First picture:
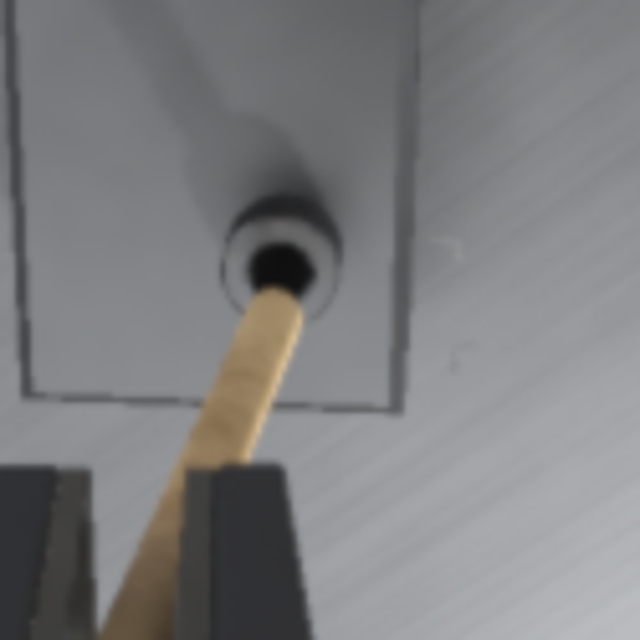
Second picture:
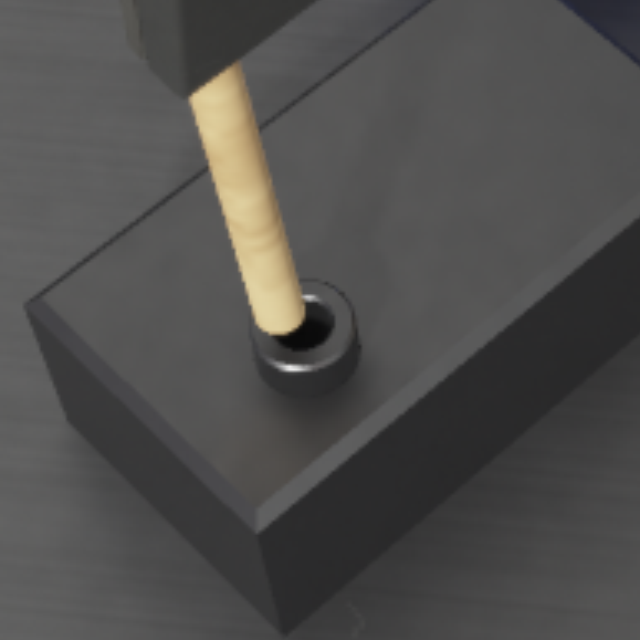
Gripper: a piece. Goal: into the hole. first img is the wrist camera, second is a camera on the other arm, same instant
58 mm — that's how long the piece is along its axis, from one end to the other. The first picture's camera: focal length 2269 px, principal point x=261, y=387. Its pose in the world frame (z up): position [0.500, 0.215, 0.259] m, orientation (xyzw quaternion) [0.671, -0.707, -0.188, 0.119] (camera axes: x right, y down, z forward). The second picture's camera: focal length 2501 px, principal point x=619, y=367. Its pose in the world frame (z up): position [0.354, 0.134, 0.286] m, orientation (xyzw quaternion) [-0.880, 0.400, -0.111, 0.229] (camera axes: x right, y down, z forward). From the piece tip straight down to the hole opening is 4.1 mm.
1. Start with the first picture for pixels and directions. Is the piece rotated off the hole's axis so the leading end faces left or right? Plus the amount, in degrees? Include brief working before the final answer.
Leading end at x=274, y=316
50 mm back along its center line: x=144, y=620
If it were straight, that would be at x=212, y=628
The difference has a component of 68.3 px left
At about 15.56 px/mm, that's 68.3 / 15.56 = 4.4 mm
Its rear end leans asin(4.4 / 50) = 5° that way, so its leading end points right
Final answer: 5° right
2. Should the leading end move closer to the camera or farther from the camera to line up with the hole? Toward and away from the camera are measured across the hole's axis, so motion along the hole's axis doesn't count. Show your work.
The first picture: leading end at x=274, y=316, hole at x=279, y=274
The second picture: leading end at x=280, y=313, hole at x=301, y=322
Let g be the gap along the axis, d the offset away from the first picture's camera, and s the offset to the right in the first picture
s ≈ 0.3 mm
In the first picture it looks 3.5 mm out along the axis: 0.39 g + 0.92 d = 3.5
In the second picture it looks 1.3 mm out along the axis: 0.52 g - 0.32 d - 0.8 s = 1.3
Solving: g = 4.2 mm, d = 2.0 mm
Final answer: closer
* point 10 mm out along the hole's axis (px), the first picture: x=270, y=321
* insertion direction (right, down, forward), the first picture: [0.09, -0.43, 0.90]
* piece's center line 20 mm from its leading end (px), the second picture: x=243, y=182
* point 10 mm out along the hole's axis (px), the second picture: x=291, y=267
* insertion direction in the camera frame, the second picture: [-0.01, 0.49, 0.87]
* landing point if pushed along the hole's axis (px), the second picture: x=284, y=335
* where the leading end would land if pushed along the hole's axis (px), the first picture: x=278, y=297
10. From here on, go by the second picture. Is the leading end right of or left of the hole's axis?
left
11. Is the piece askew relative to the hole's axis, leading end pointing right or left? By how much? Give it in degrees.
2° right
